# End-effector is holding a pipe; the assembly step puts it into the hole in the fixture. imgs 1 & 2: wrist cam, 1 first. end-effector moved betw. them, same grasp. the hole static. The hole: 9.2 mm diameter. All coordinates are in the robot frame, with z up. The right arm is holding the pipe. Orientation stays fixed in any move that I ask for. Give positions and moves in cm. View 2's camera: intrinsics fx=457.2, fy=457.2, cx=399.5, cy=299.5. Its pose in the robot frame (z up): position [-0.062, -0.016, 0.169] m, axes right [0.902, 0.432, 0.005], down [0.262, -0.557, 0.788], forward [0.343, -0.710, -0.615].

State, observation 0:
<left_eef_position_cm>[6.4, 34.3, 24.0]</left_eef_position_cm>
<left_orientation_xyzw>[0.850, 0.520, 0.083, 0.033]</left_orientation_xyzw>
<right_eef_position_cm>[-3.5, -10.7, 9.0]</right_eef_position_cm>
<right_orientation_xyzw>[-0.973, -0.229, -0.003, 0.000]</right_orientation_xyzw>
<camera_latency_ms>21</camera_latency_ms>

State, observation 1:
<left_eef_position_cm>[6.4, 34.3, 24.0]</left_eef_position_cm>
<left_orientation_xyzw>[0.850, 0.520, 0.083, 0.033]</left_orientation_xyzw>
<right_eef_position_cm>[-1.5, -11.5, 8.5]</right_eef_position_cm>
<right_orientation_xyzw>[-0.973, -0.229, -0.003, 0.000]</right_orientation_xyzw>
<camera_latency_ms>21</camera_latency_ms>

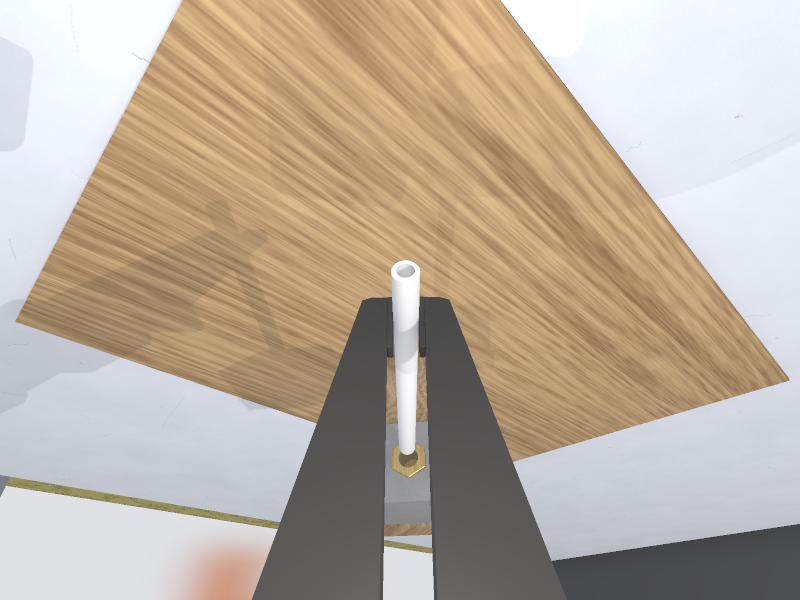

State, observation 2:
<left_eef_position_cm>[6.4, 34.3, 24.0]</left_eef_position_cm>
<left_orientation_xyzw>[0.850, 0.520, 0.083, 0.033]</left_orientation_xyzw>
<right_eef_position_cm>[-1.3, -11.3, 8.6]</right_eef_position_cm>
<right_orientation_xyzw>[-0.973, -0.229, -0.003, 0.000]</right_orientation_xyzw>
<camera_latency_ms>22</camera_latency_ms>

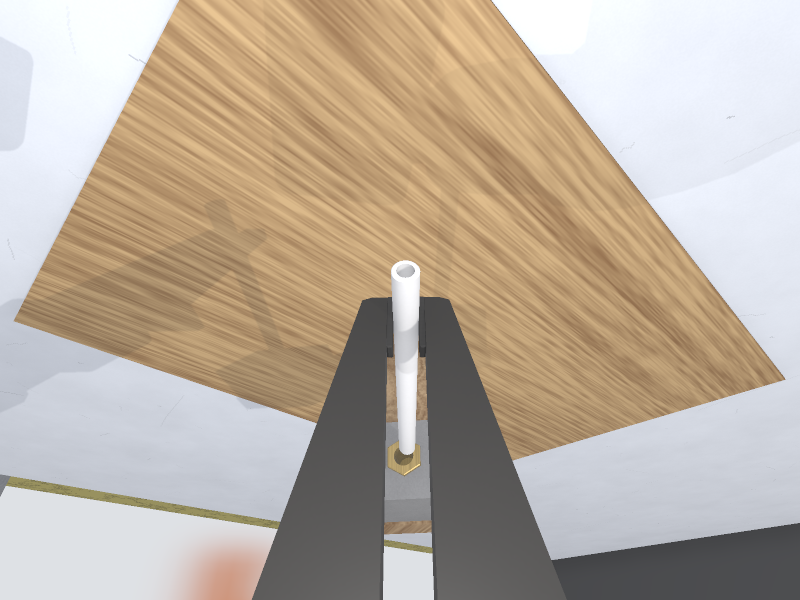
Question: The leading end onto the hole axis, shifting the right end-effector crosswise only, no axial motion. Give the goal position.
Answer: [-1.5, -11.4, 8.9]

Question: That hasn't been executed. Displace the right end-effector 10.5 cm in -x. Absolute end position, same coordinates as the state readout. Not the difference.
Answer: [-11.8, -11.3, 8.6]
